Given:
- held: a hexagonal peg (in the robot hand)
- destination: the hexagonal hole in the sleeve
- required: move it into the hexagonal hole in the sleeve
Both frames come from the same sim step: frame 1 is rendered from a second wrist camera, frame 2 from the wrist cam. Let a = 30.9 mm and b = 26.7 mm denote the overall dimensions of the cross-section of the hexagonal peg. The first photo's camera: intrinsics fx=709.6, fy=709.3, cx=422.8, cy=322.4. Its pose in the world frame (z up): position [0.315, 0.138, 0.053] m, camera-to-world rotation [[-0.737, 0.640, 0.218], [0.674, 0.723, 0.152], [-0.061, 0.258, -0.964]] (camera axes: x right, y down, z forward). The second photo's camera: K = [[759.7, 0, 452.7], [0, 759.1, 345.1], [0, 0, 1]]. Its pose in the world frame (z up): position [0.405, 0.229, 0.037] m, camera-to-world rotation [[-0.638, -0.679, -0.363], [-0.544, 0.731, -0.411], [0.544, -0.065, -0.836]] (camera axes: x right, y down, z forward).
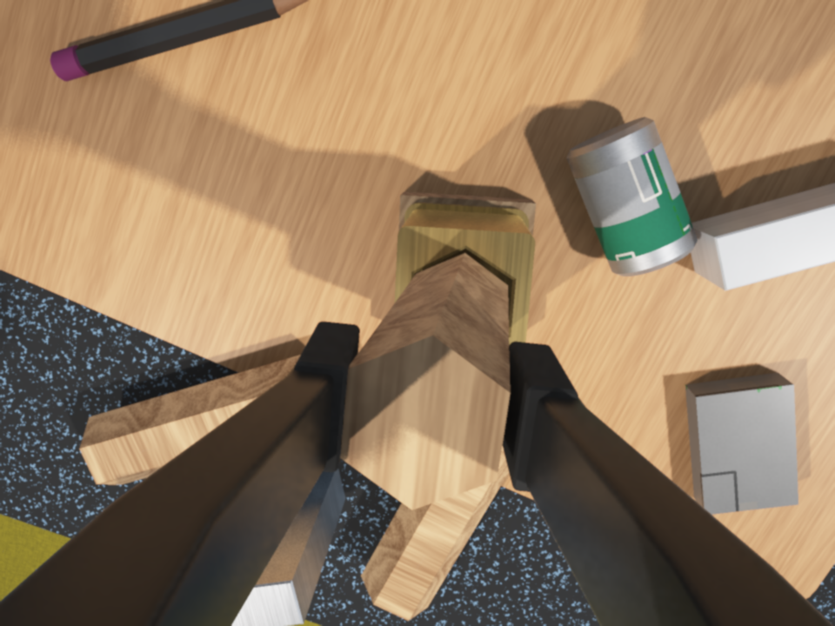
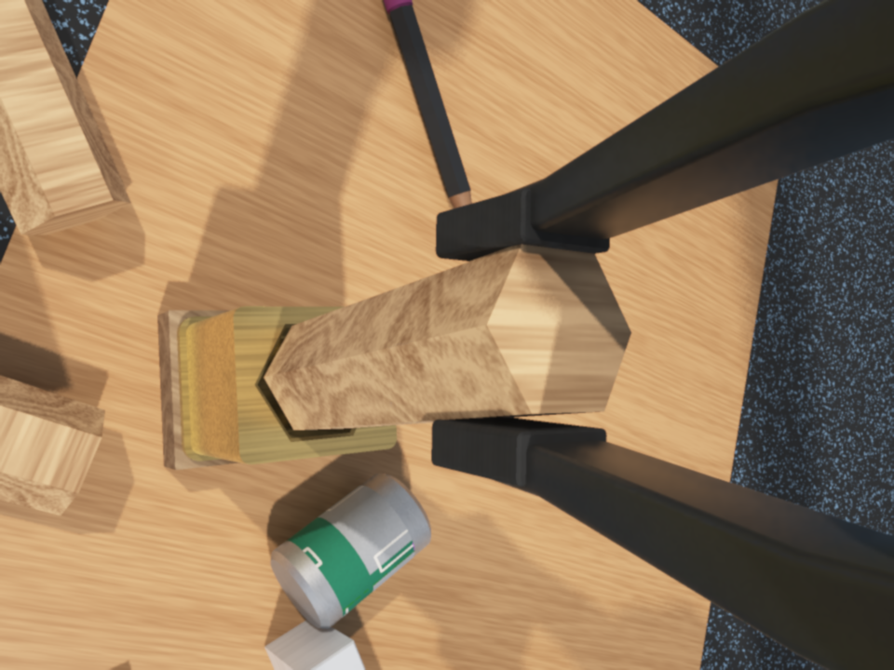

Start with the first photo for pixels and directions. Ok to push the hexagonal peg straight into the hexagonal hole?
No. Swing the hexagonal peg's back end 3° right, pivoting on its tip. Twist it 3° counterclockwise, as seen from its back end. Shift the hexagonal peg 0.9 mm right. Then push it straight in.
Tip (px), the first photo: (458,305)
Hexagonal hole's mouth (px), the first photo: (461,304)
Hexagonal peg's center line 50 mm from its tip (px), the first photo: (444,352)
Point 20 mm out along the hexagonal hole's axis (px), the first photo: (460,322)
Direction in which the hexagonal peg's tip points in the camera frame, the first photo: [0.11, -0.23, 0.97]
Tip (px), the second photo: (321,377)
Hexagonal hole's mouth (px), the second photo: (319,381)
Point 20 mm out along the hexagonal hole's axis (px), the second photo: (352,378)
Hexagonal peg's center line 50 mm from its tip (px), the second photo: (421,357)
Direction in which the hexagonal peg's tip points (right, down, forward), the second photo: [-0.56, 0.12, 0.82]
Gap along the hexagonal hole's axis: 1.0 mm
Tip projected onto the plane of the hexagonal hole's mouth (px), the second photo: (319,377)
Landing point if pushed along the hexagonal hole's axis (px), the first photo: (458,304)
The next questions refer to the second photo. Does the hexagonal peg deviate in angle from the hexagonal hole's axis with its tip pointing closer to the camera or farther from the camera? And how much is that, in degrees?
Closer, 1°
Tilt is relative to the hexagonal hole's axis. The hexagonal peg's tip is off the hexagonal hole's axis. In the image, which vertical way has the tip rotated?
Down
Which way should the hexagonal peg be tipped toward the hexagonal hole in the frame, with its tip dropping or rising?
rising
